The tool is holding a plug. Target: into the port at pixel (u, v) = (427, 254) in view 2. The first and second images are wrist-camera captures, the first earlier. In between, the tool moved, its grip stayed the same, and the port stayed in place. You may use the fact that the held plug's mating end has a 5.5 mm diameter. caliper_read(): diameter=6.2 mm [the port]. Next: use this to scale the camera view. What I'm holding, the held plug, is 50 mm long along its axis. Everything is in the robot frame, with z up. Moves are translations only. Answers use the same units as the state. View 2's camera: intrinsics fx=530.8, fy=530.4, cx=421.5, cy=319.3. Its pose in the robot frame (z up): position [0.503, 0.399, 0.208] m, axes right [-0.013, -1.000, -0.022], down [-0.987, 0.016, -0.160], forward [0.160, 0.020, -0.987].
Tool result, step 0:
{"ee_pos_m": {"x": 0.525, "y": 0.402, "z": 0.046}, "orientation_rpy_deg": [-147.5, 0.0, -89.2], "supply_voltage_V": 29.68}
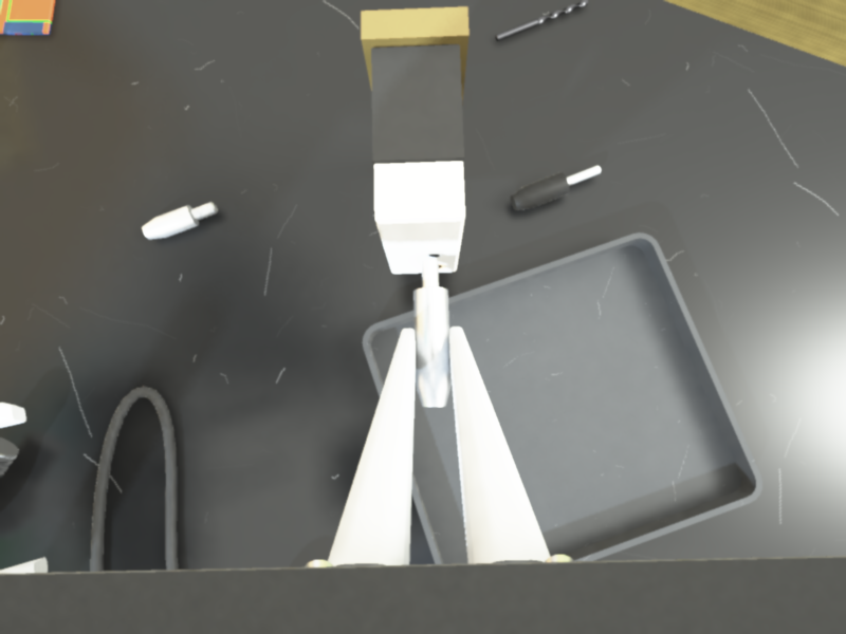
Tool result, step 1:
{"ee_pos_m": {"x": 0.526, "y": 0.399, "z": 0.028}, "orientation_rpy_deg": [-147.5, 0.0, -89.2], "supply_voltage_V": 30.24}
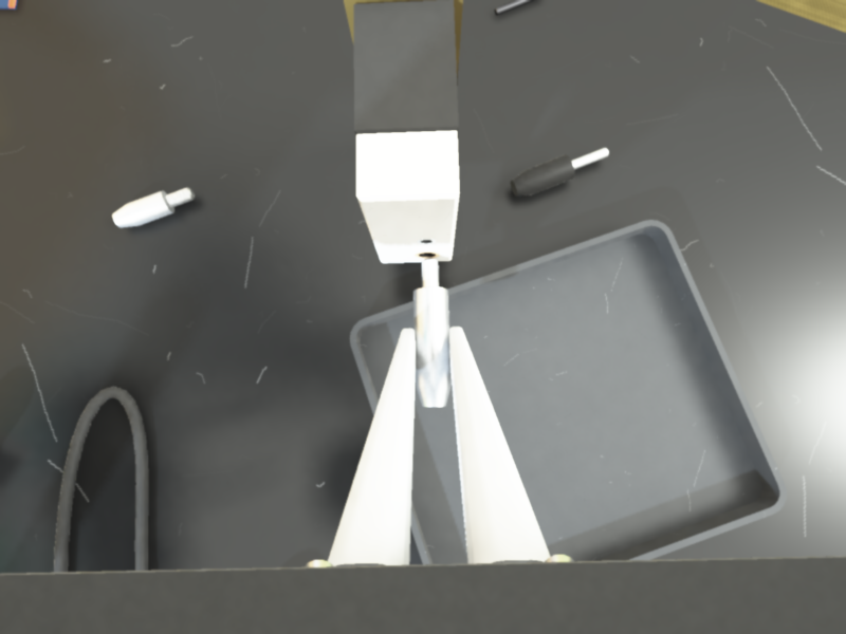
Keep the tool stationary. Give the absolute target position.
{"x": 0.526, "y": 0.399, "z": 0.028}
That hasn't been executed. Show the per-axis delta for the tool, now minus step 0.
{"x": 0.001, "y": -0.003, "z": -0.018}
